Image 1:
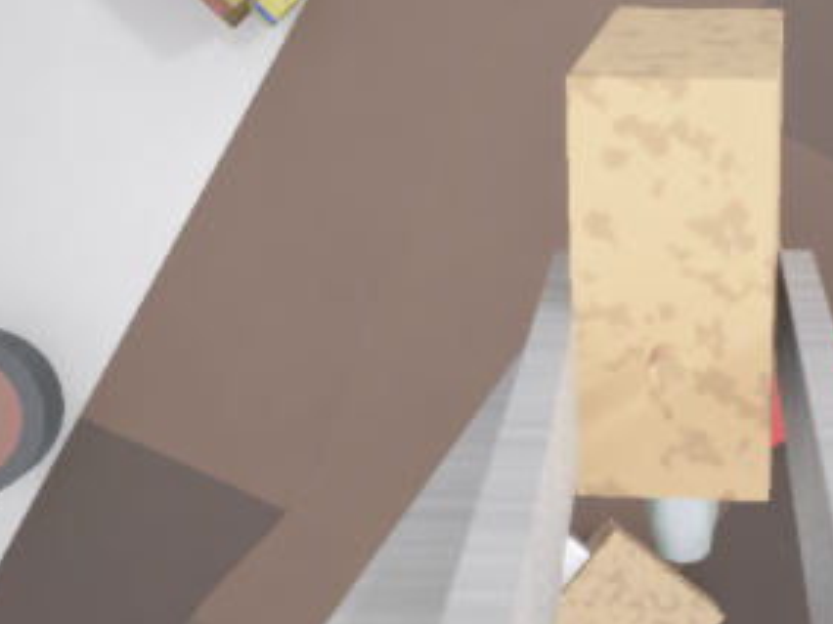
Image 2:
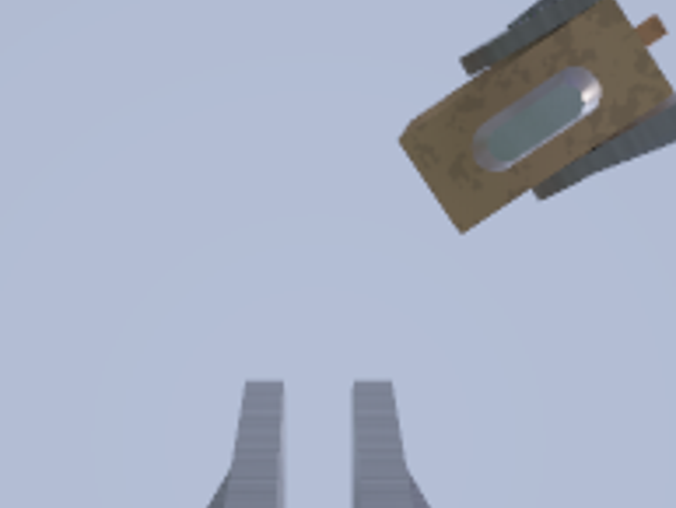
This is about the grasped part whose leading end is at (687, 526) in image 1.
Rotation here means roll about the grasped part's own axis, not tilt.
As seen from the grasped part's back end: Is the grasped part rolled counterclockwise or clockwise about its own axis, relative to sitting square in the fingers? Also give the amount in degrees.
clockwise, 4 degrees
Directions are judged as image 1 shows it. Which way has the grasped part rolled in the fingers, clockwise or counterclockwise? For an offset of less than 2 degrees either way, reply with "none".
clockwise
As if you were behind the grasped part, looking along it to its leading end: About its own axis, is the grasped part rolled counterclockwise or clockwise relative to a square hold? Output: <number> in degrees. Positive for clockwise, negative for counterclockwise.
4
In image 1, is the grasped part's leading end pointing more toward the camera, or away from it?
away
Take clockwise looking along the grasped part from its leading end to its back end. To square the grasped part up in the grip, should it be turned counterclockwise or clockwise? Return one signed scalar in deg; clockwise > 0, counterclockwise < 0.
4
